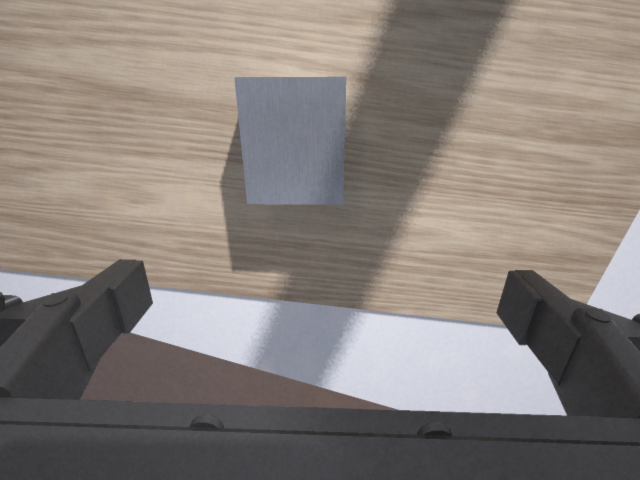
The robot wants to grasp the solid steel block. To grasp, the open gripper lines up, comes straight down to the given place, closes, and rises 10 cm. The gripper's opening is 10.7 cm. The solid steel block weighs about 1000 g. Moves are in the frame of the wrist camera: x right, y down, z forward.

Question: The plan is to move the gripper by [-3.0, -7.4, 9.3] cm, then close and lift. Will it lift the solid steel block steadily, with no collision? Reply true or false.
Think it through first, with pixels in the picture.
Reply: Open fingertips: [178, 135] and [362, 138]
Their height above the table: 1.8 cm
Way in: clear.
The fingers overlap it by 1.7 cm from their tips.
Width at the pads: 5.5 cm
Once gripped, the pads press on it head-on.
Weight: about 1000 g
Center of mass: [295, 140], 0.2 cm horizontally from the middle of where it's gripped
The pads can hold that.
Answer: true

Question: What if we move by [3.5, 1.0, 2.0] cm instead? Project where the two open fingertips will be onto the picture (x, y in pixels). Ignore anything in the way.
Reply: [271, 303] and [568, 312]

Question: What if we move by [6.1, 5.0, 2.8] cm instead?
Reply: [342, 400] and [621, 409]

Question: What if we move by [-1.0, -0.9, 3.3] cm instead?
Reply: [164, 250] and [431, 257]
